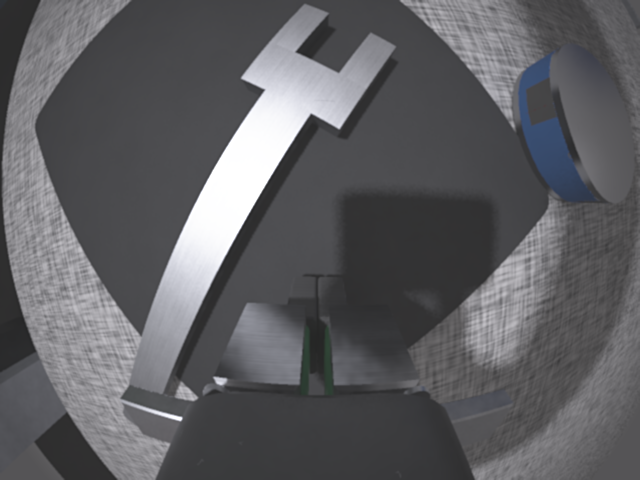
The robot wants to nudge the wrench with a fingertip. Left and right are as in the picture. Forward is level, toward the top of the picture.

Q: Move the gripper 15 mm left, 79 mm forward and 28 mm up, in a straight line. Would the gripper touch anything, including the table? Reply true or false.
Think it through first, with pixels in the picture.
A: Path of the gripper's tip: (317, 303) to (267, 71)
Height above the table: 7 mm to 35 mm
Nothing is in the way.
Answer: false
